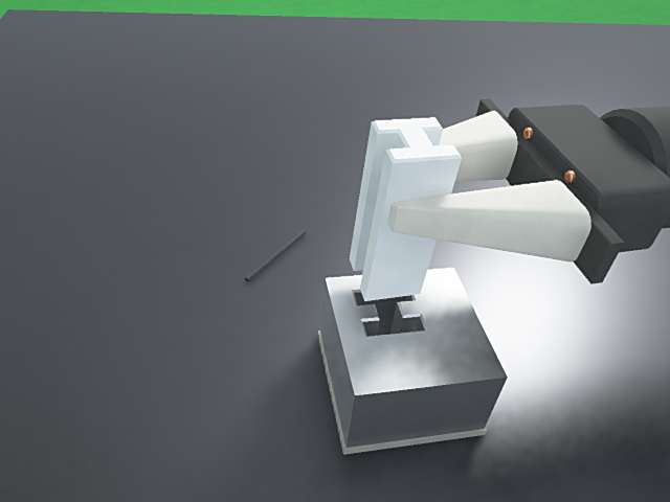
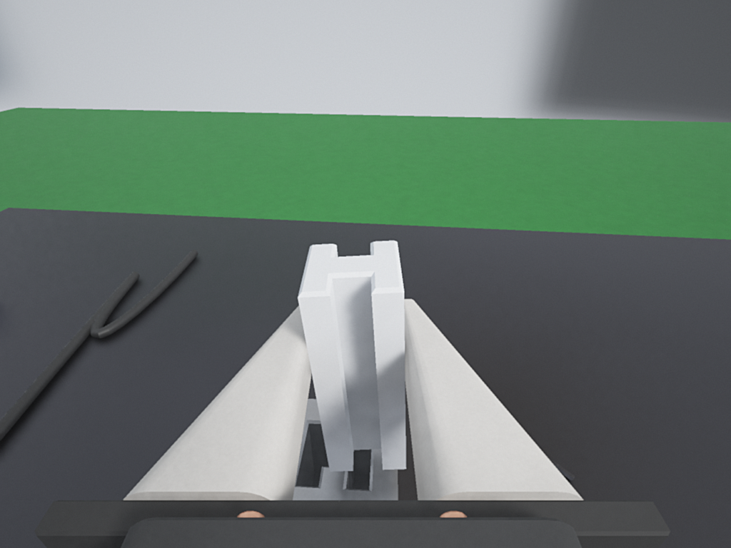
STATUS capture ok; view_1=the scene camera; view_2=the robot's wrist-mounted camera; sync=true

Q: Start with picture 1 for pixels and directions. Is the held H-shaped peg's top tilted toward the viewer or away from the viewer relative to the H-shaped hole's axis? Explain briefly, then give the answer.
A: If it were straight, the held H-shaped peg would be seen about 47° from end-on
It's seen about 44° from end-on
Its top leans 47 - 44 = 3° toward the viewer, so its tip points away from the viewer
Answer: Toward
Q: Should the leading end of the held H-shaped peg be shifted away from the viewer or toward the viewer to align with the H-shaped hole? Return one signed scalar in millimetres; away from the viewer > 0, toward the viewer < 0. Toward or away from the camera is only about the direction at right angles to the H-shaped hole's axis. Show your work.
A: Picture 1: tip at (383, 277), H-shaped hole at (388, 309)
Picture 2: tip at (367, 438), H-shaped hole at (336, 452)
Let g be the gap along the axis, d the offset away from picture 1's camera, and s the offset to the right in picture 1
s ≈ -5.2 mm
In picture 1 it looks 14.3 mm out along the axis: 0.69 g + 0.72 d + 0.01 s = 14.3
In picture 2 it looks 3.8 mm out along the axis: 0.56 g - 0.44 d - 0.7 s = 3.8
Solving: g = 9.1 mm, d = 11.2 mm
Answer: -11.2
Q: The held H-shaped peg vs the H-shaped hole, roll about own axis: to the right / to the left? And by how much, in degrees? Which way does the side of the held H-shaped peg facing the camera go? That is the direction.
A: Right, 3°
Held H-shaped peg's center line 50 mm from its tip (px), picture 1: (402, 195)
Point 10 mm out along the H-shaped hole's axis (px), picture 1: (391, 294)
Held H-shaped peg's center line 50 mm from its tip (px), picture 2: (358, 340)
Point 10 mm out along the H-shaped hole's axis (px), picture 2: (335, 436)
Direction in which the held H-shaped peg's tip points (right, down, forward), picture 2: [0.06, 0.84, 0.54]
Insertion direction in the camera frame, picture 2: [0.00, 0.85, 0.53]
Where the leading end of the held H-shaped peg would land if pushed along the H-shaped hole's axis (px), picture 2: (367, 453)
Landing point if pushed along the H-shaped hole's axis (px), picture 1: (381, 290)
